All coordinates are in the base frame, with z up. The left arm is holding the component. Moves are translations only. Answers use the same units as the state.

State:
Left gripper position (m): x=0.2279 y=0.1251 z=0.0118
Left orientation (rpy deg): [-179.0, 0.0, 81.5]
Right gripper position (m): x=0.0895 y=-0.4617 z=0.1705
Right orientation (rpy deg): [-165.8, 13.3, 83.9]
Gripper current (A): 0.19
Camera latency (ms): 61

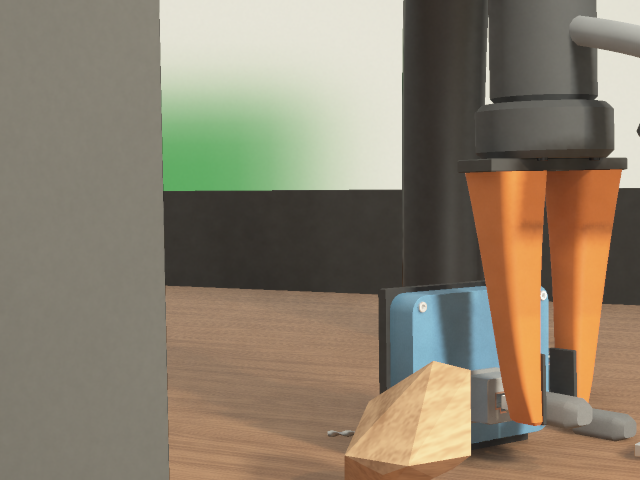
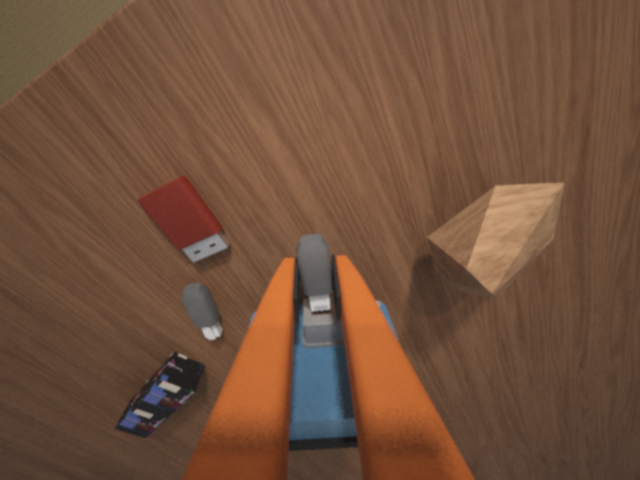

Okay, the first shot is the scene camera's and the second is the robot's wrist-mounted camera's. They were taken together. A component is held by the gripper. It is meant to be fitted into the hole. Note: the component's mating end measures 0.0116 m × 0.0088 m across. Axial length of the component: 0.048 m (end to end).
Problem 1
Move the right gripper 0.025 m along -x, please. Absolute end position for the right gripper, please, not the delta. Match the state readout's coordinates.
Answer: x=0.0645 y=-0.4617 z=0.1705
